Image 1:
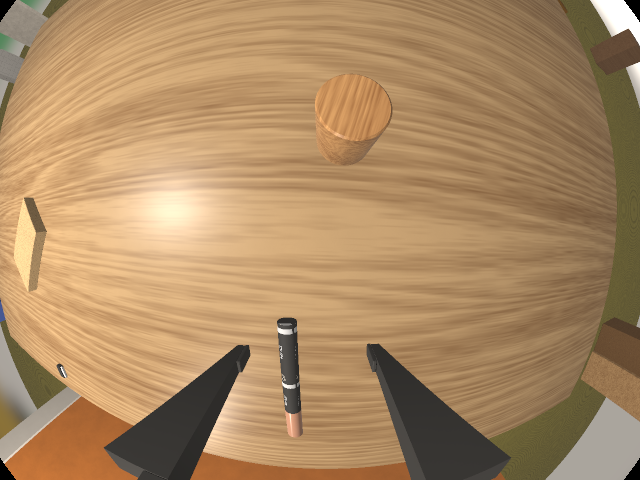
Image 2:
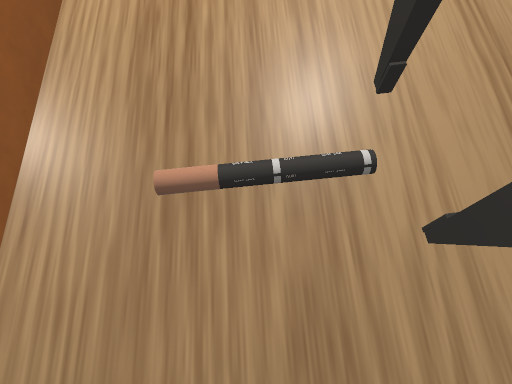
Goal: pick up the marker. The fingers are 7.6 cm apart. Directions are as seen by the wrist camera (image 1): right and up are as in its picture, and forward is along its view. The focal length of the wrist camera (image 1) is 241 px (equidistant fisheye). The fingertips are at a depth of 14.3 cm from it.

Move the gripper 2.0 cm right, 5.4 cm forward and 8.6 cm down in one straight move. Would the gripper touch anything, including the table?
Yes.

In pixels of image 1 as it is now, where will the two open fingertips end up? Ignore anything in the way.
[293, 402] and [371, 399]

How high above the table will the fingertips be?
0.6 cm
